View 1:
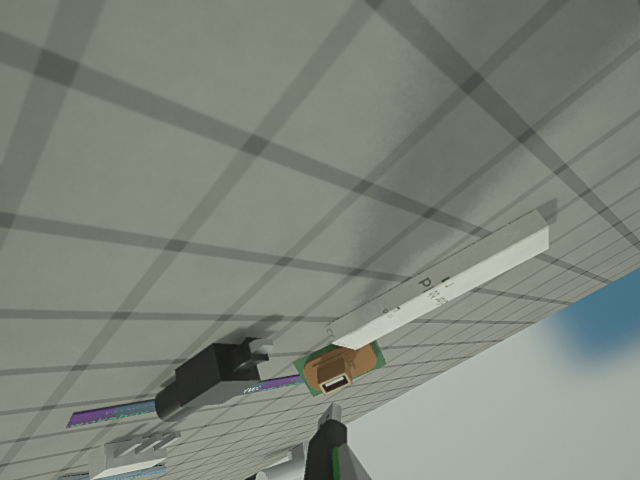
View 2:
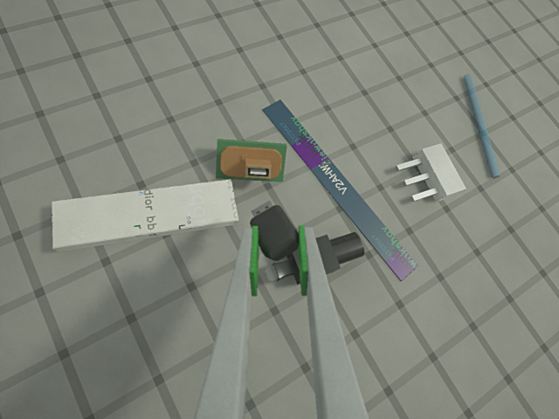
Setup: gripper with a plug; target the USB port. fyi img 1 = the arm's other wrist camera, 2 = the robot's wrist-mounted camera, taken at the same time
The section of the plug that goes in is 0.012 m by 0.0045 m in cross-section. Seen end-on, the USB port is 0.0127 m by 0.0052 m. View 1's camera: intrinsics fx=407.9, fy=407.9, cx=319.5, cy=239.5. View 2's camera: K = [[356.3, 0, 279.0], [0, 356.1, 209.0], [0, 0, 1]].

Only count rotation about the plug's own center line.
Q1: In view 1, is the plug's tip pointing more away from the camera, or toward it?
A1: Away
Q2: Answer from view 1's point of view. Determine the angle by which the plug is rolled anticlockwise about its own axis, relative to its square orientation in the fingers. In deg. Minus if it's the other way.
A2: 26
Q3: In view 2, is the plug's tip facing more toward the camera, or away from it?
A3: Away
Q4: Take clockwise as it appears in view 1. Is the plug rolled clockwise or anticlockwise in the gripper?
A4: Anticlockwise
